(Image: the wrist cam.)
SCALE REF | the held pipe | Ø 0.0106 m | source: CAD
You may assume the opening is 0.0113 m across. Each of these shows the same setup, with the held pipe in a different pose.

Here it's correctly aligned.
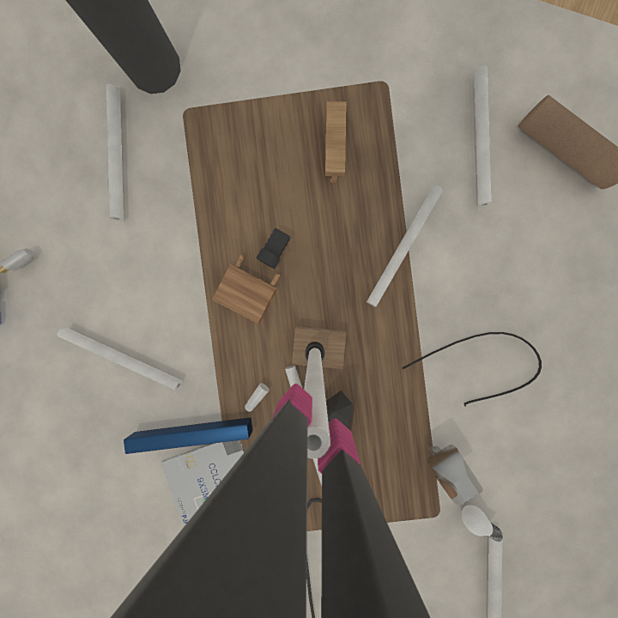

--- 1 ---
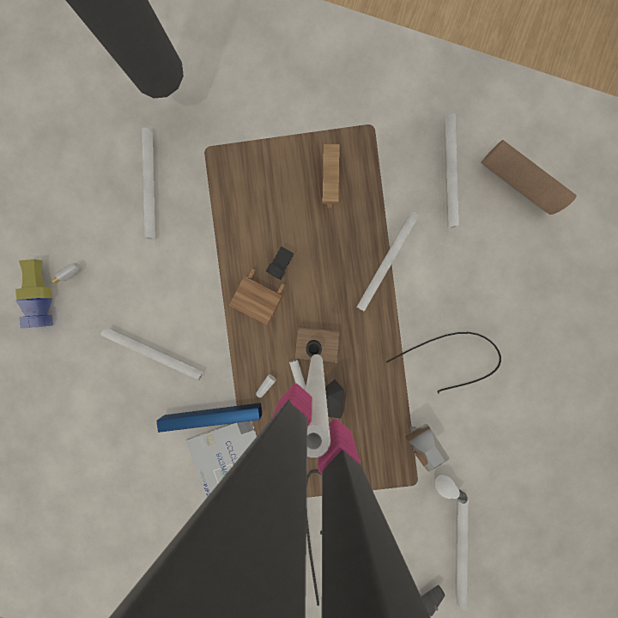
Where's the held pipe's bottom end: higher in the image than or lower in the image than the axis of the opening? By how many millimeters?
lower, 0.2 mm

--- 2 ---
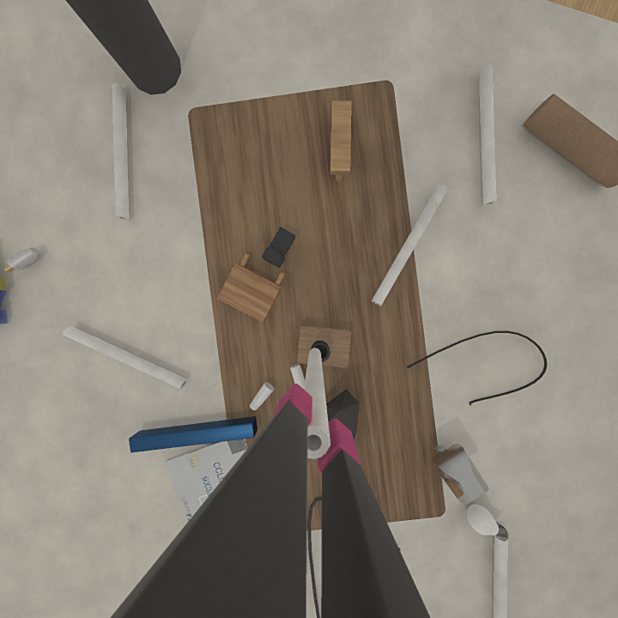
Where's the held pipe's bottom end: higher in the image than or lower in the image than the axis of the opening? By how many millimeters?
lower, 1.2 mm

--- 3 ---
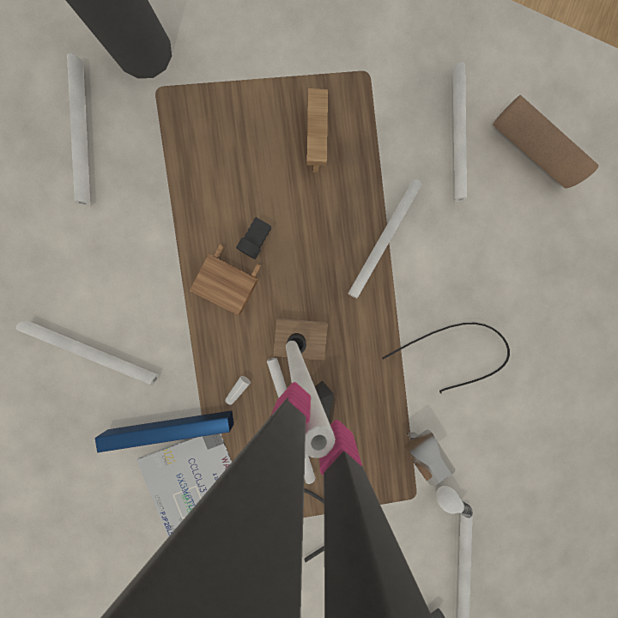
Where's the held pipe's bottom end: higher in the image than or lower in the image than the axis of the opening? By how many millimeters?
lower, 1.1 mm

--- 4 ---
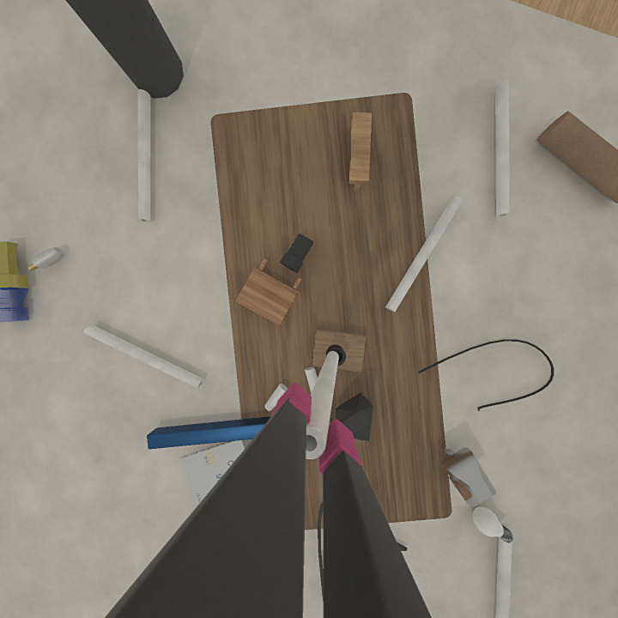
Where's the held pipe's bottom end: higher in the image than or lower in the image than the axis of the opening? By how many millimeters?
higher, 1.4 mm

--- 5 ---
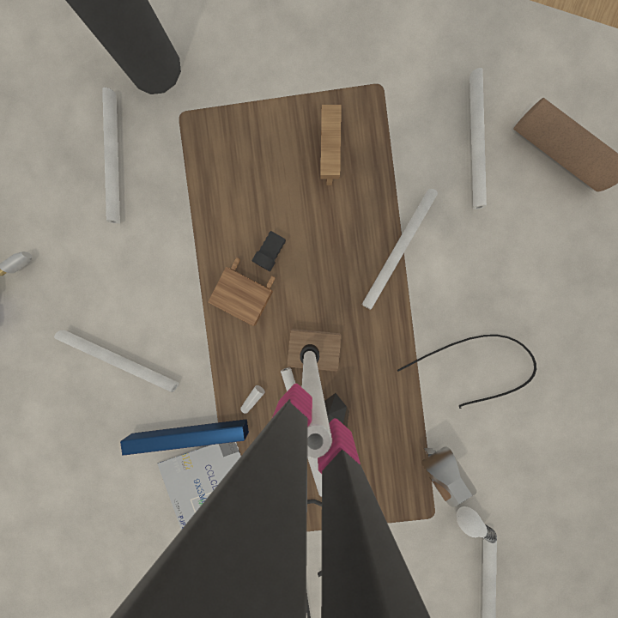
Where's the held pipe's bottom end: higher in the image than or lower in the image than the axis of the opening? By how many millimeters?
0.0 mm

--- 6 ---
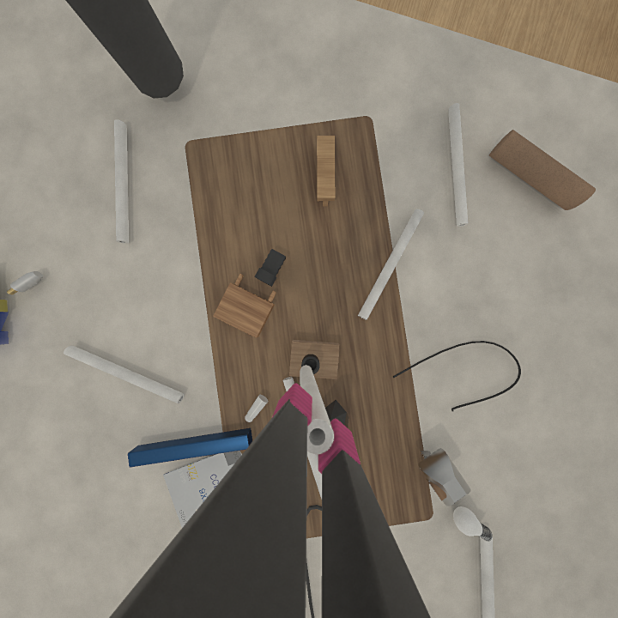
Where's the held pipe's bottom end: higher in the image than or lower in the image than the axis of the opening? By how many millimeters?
lower, 1.4 mm

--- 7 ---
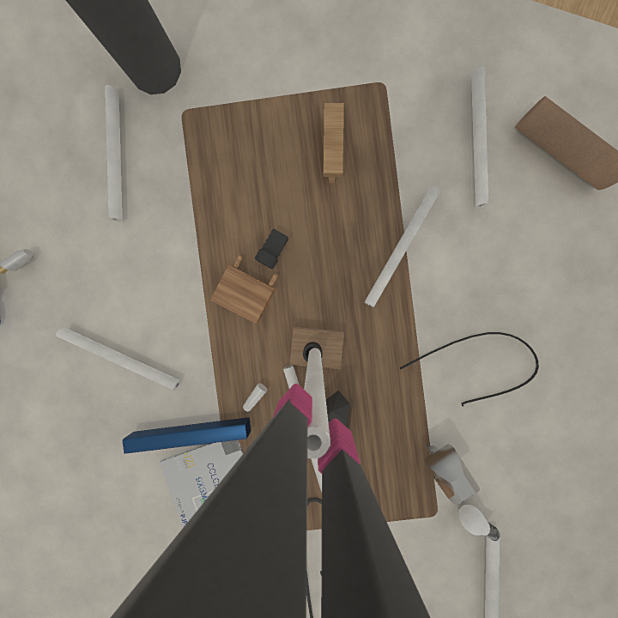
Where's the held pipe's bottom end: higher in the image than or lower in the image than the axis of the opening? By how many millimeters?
higher, 0.3 mm
